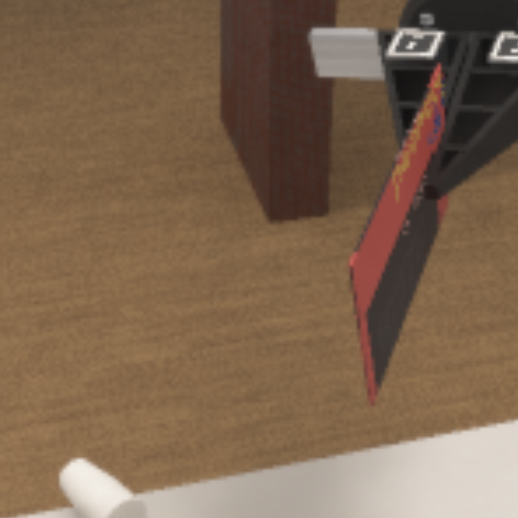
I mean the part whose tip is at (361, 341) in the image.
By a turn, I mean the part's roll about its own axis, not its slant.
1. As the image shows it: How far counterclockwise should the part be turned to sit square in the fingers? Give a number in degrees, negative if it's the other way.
+4
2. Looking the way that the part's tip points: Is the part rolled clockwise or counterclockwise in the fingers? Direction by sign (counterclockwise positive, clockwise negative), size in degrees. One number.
+4
